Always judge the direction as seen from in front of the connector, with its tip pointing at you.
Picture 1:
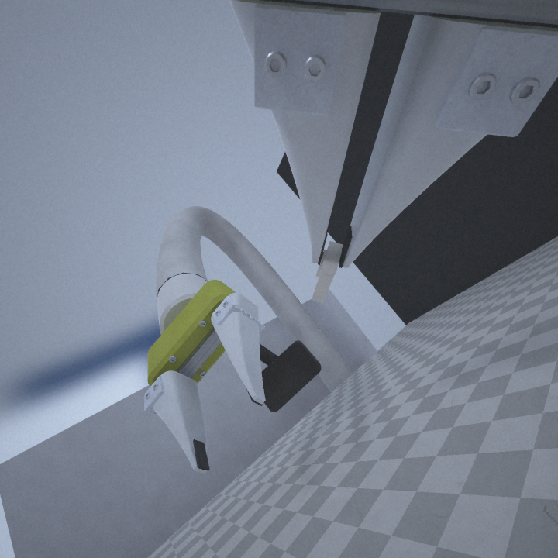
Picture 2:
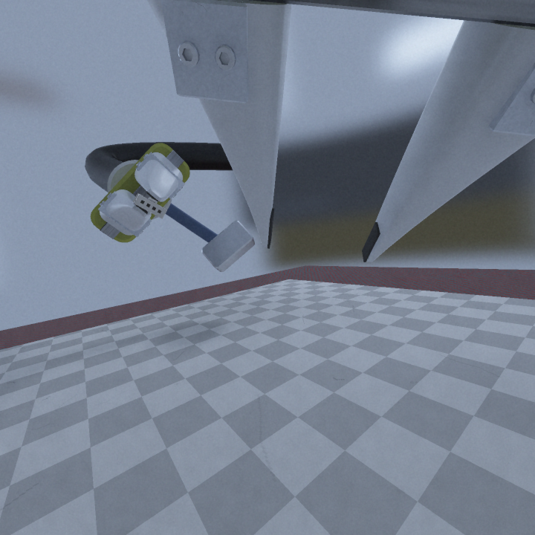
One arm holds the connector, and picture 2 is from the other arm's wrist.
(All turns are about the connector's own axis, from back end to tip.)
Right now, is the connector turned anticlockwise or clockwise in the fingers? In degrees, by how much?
10.7° anticlockwise
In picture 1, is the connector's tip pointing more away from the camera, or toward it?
away
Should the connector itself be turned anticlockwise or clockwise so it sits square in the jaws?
clockwise
